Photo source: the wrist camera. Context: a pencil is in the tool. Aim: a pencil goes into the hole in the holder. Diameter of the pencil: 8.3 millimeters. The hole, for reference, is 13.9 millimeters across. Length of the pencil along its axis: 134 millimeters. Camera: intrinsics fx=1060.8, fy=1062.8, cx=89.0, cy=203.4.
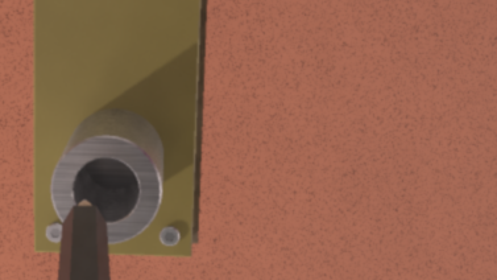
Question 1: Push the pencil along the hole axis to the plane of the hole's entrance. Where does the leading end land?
[87, 193]

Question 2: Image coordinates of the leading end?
[84, 201]

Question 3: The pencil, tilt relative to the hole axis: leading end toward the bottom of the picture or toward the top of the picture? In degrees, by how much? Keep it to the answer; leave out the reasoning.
0°

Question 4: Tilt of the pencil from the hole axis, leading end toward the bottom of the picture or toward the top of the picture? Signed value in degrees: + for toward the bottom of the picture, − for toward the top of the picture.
0

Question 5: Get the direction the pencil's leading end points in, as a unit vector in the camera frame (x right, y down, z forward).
[0.00, -0.25, 0.97]

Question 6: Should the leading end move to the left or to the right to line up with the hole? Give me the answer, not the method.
Right

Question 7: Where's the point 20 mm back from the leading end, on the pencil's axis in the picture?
[84, 229]

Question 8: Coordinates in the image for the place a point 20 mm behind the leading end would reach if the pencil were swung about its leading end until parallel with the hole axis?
[75, 228]

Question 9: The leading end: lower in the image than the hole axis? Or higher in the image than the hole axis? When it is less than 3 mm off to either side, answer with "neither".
neither

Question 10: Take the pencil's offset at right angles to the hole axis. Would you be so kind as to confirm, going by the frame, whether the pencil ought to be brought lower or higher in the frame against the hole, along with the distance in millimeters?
Higher, 0.6 mm

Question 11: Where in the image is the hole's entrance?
[106, 190]
